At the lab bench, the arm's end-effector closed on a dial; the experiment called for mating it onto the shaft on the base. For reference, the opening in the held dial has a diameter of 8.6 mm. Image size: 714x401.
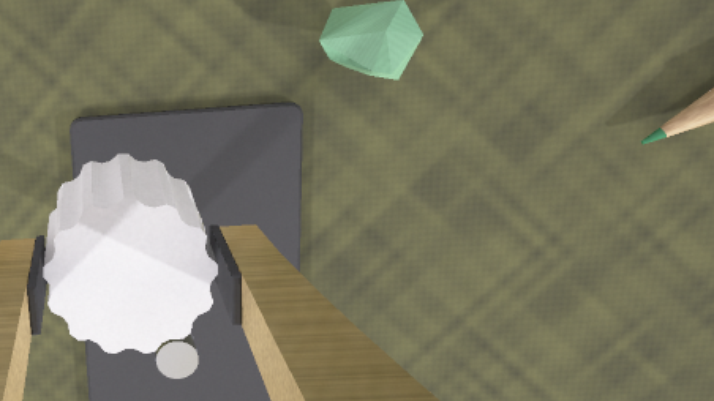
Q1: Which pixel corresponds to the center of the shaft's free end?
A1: (177, 360)

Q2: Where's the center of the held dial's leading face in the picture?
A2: (123, 225)

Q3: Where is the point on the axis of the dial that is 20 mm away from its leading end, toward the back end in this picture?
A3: (129, 273)

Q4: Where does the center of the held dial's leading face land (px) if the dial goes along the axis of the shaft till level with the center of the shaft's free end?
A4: (122, 214)

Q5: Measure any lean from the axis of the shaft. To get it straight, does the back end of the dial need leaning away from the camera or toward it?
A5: Toward the camera

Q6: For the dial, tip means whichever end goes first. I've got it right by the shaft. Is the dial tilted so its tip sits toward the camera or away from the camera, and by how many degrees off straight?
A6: Tip toward the camera, 3°

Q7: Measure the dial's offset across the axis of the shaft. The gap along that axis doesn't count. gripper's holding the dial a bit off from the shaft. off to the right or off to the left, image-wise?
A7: to the left

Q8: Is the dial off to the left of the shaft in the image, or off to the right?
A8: It's off to the left.

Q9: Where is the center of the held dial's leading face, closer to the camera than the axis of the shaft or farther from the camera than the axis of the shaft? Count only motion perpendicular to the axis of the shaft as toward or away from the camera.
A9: Closer

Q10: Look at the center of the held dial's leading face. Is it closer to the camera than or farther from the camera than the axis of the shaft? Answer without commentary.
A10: Closer

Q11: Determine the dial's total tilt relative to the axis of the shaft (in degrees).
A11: 3 deg
